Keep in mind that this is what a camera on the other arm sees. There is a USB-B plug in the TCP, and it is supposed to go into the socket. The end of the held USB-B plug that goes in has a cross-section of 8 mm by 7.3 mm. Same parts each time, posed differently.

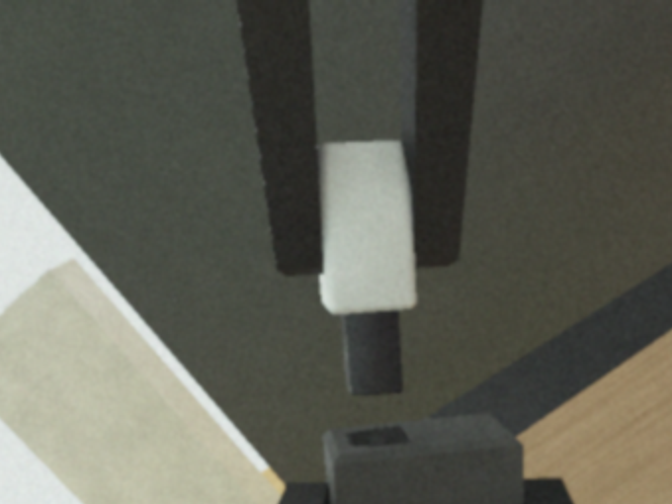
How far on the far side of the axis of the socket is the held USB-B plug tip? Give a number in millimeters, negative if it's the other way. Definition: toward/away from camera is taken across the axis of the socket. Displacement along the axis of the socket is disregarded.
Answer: 0.0
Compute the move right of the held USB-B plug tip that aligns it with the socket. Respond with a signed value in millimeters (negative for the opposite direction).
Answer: 0.0
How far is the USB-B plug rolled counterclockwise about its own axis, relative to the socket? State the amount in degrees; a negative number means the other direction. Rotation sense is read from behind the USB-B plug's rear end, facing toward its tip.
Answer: 0
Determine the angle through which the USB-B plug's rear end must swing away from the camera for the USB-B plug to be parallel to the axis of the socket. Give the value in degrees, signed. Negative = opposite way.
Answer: 0
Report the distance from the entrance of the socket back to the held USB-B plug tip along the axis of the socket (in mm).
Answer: 7.2

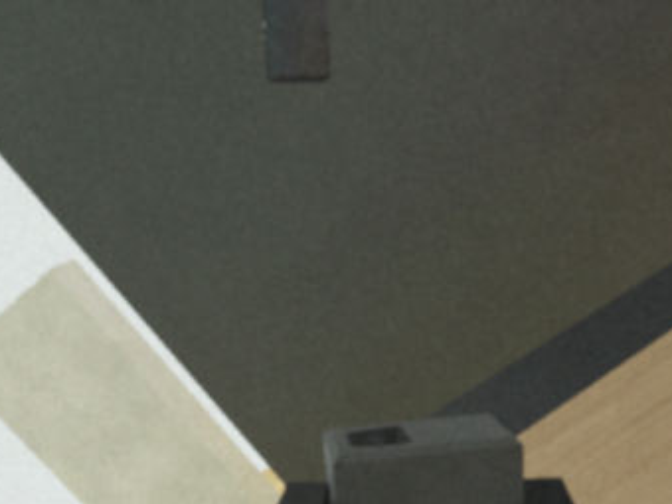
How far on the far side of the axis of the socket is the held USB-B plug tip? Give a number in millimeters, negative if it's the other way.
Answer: -4.9
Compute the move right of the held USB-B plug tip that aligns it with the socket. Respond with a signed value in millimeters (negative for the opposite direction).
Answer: 6.9
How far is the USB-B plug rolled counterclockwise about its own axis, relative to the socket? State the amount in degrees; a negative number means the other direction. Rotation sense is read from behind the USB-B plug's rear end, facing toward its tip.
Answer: 0
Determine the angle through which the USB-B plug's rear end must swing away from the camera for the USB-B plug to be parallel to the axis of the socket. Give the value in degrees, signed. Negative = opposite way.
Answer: 2
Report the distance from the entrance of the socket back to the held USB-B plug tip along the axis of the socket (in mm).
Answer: 47.8

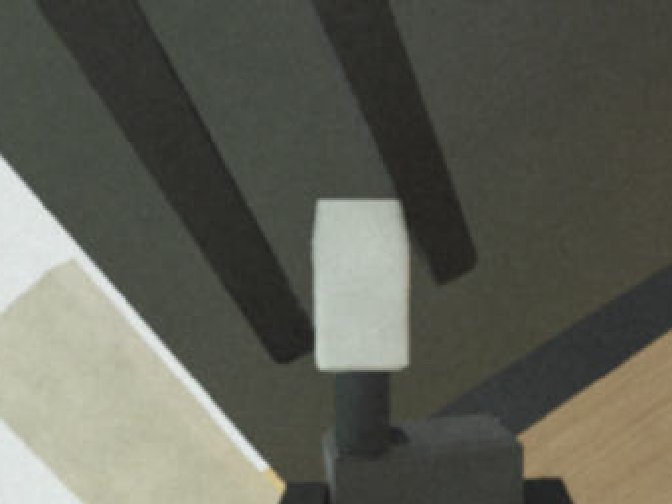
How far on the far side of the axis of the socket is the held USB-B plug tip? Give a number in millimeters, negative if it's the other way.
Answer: -5.3
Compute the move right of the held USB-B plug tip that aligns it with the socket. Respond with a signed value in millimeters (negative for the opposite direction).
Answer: 2.2
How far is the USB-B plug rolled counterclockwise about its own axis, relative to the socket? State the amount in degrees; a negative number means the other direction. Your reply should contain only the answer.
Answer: -4
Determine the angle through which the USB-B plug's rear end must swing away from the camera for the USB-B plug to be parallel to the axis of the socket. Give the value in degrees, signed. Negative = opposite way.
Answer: -1
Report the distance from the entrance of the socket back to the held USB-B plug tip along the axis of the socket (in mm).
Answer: 0.4

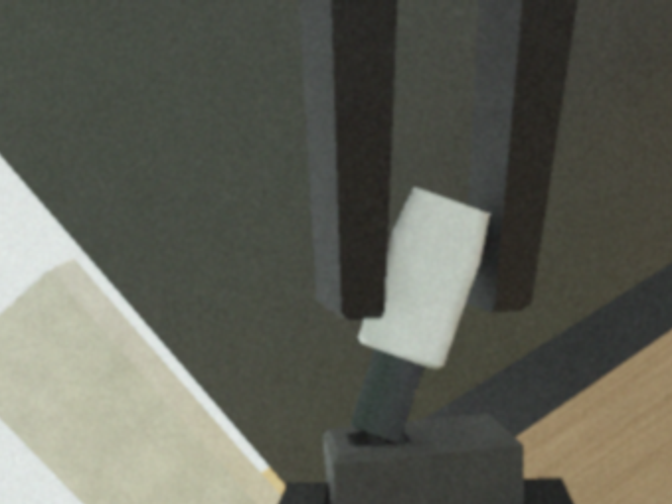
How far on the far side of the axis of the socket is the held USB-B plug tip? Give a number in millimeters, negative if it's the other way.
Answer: -2.3
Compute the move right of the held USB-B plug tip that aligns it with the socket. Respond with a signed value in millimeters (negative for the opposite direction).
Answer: 0.1
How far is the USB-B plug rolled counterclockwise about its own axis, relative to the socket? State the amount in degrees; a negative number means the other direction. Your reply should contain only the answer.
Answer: -16
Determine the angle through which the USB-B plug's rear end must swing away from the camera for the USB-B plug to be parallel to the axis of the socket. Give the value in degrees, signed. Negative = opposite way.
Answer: -2
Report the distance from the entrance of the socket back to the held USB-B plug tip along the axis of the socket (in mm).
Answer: 1.7

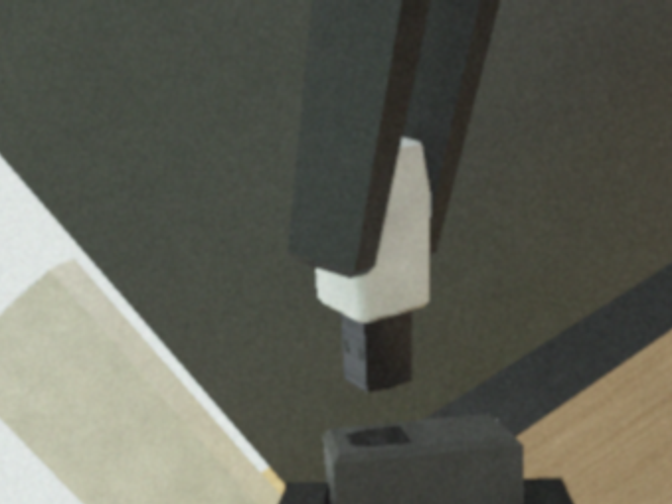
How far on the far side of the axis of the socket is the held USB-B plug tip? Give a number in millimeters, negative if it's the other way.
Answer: 2.2
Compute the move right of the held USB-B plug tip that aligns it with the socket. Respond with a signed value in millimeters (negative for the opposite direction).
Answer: -0.4
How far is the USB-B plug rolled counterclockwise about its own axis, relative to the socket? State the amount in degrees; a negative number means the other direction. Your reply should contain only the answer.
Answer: 26
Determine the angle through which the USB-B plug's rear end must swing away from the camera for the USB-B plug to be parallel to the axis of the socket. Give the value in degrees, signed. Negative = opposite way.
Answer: 14
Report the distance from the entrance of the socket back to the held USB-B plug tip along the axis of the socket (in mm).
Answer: 8.2

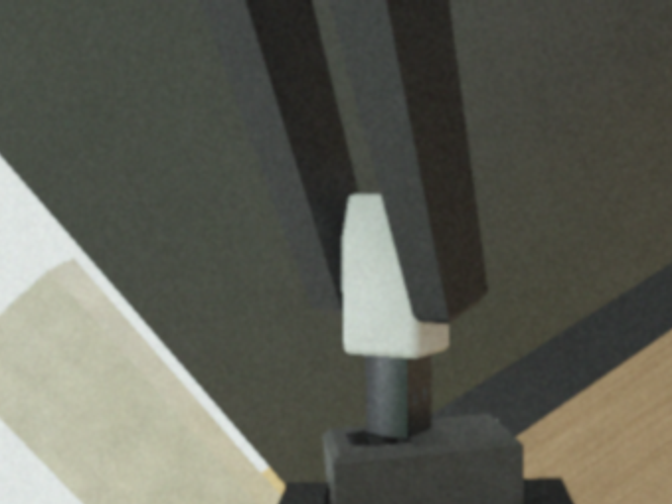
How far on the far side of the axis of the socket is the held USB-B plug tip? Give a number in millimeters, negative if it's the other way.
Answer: 0.4
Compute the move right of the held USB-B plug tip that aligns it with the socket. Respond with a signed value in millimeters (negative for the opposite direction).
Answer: -3.1
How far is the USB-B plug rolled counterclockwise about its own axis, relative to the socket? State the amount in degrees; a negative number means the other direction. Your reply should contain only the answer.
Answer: -37
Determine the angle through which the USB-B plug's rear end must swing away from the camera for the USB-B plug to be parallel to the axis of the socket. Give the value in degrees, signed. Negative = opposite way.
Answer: -3
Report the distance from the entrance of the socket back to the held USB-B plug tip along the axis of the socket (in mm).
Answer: 0.5

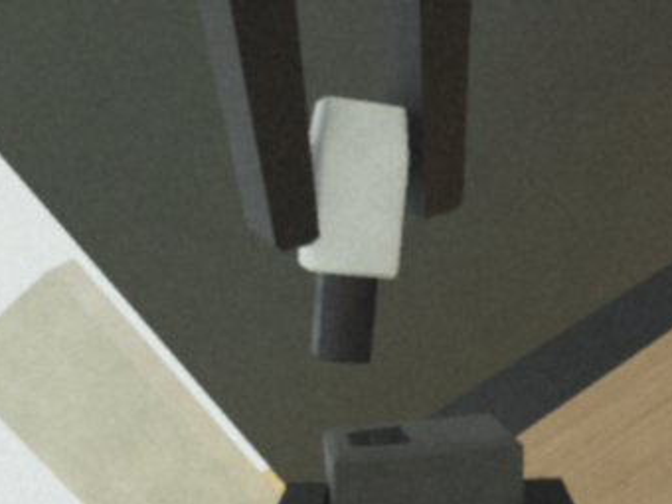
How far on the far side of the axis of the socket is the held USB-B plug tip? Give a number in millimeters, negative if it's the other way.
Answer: -0.8
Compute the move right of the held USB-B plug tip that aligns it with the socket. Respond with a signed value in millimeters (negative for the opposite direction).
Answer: 4.5
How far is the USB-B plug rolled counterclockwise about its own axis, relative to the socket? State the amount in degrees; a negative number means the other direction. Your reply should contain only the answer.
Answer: 4
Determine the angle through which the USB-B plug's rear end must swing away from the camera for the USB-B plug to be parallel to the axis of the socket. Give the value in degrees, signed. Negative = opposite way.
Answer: -1
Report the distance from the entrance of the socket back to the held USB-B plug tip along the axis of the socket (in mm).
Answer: 12.3

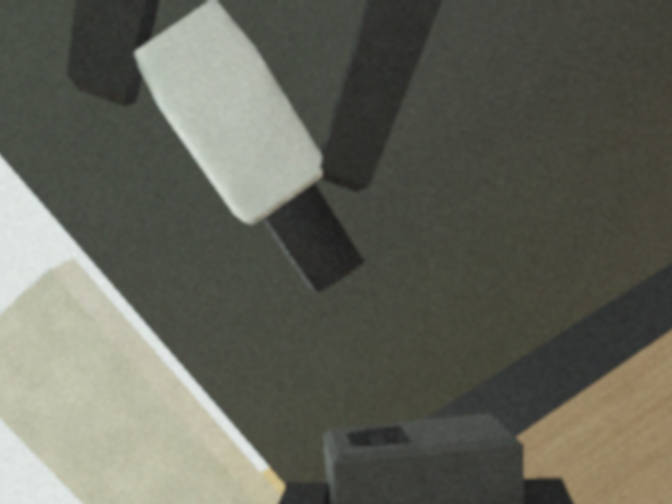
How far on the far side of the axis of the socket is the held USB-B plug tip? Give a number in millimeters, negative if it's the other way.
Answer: -6.0
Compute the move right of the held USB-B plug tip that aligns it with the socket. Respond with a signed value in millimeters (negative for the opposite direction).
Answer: 4.2
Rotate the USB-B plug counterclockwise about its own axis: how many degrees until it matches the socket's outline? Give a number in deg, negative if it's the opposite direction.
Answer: -7
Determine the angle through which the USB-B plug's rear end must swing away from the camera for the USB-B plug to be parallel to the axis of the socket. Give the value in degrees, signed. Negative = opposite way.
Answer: 13
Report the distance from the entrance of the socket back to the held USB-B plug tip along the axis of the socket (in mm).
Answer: 24.4
